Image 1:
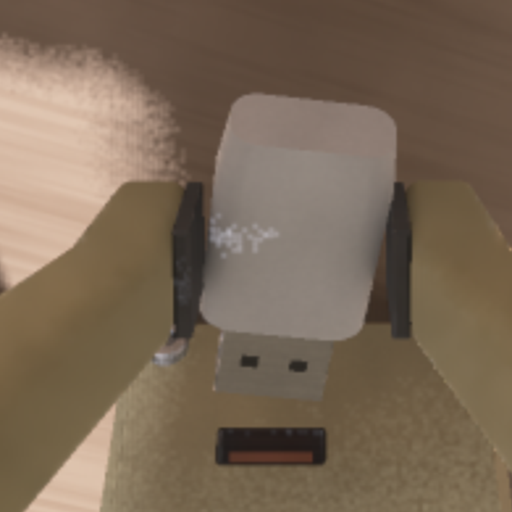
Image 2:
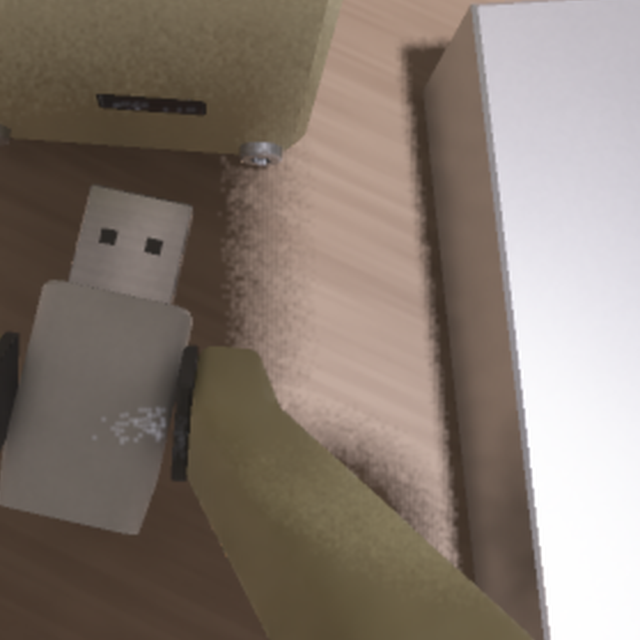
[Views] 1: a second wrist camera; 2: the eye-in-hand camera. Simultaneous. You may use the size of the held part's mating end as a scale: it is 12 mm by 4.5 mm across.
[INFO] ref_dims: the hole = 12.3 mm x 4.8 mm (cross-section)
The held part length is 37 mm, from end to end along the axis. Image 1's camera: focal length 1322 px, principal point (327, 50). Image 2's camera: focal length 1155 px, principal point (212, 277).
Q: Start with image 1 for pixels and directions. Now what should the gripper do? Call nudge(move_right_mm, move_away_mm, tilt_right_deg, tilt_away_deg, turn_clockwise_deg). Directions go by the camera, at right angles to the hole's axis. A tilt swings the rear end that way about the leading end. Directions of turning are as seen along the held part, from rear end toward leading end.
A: nudge(0.0, -0.1, -8, 0, 0)
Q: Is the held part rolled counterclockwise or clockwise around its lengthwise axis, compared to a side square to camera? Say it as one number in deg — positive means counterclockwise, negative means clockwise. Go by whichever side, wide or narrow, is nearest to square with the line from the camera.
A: 6
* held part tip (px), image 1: (268, 381)
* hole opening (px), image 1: (271, 446)
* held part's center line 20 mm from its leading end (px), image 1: (290, 254)
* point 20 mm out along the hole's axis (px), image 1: (266, 329)
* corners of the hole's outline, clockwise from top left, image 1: (219, 429), (323, 429), (323, 463), (217, 463)
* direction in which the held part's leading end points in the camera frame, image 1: [-0.14, 0.80, 0.59]
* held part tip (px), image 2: (143, 198)
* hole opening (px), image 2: (151, 104)
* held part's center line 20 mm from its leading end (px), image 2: (104, 365)
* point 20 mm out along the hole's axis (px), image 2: (137, 270)
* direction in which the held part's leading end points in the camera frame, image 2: [0.21, -0.96, 0.16]
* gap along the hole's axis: 11 mm
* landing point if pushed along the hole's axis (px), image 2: (151, 104)
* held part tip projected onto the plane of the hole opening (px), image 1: (271, 445)
